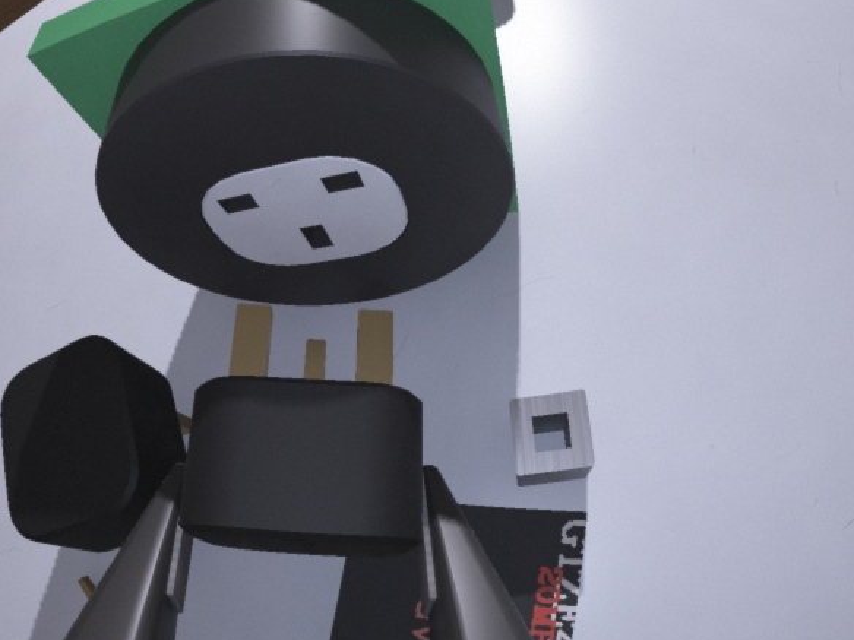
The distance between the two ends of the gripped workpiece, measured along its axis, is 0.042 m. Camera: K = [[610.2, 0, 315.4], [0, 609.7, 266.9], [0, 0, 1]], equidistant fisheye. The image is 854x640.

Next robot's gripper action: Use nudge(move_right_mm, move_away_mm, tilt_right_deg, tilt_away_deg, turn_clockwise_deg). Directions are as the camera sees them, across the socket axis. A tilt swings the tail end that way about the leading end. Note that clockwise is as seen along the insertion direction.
nudge(-2.4, -5.1, 3, 0, -18)
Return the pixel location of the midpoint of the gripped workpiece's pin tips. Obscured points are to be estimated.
(316, 331)
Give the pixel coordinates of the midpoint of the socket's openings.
(305, 219)
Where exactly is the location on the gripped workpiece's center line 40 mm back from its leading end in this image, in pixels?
(302, 536)
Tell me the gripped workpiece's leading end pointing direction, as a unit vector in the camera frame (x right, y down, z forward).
[0.06, -0.87, 0.50]
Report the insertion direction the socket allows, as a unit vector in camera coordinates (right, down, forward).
[0.01, -0.87, 0.50]
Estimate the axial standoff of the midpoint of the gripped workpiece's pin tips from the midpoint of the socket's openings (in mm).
23 mm
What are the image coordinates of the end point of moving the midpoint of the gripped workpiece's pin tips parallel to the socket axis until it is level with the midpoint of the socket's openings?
(316, 232)
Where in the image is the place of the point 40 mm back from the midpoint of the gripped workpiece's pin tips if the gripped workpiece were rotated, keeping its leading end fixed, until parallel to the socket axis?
(314, 537)
